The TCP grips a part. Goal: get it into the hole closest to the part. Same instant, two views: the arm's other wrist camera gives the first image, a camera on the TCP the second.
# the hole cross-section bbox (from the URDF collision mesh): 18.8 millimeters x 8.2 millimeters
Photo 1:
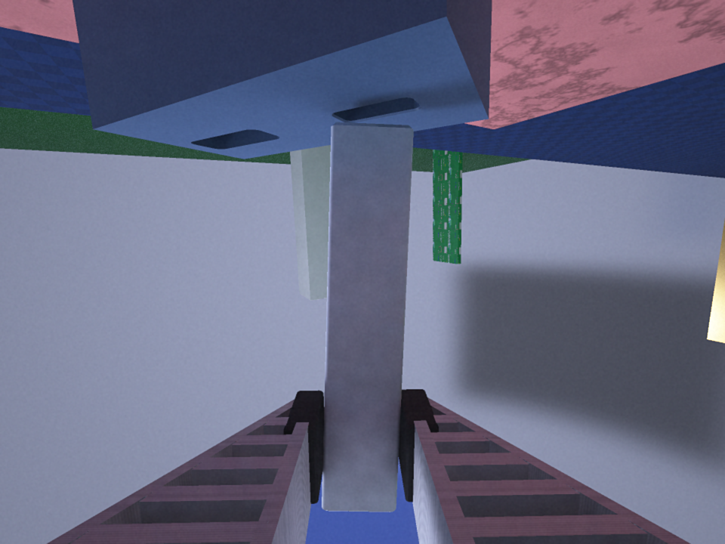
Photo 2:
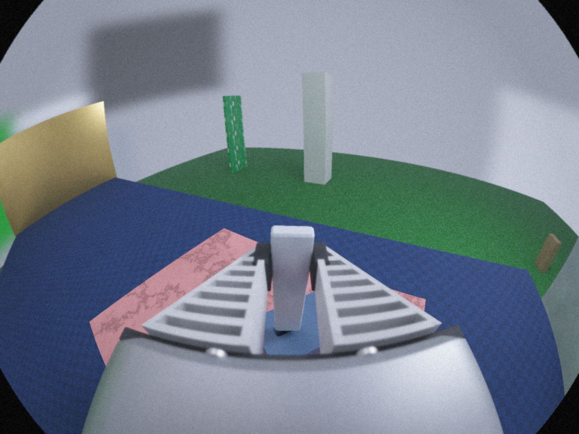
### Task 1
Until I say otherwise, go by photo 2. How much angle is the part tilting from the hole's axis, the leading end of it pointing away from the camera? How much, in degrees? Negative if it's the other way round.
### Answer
5
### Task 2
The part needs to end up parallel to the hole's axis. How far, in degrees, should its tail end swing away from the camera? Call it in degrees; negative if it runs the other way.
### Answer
5
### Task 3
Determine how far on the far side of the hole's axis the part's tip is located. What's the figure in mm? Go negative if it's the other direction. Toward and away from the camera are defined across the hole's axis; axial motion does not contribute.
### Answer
-1.7
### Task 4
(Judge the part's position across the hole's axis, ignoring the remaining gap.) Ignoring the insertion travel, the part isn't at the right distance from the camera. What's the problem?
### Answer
It's too close to the camera.
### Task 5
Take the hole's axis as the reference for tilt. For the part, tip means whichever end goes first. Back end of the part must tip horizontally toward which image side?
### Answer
Left
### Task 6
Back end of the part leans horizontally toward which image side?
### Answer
Right
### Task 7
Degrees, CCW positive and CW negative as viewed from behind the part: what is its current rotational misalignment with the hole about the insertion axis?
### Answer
-28°
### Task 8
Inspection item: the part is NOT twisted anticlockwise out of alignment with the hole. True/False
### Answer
True
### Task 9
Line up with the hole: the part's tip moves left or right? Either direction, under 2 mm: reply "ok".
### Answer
ok
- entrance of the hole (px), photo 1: [375, 111]
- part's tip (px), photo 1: [372, 128]
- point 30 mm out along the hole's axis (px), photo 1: [379, 246]
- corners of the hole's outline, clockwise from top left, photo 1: [330, 114], [409, 96], [421, 109], [348, 123]
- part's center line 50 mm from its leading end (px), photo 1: [364, 349]
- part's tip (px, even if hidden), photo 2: [287, 326]
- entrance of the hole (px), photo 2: [286, 327]
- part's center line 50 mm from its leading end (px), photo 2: [289, 286]
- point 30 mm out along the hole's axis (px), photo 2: [284, 304]
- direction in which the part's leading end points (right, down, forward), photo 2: [-0.04, 0.84, 0.55]
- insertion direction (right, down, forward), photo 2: [0.03, 0.87, 0.49]
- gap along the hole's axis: 3.9 mm
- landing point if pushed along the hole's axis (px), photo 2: [287, 329]
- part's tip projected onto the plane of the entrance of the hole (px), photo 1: [371, 109]
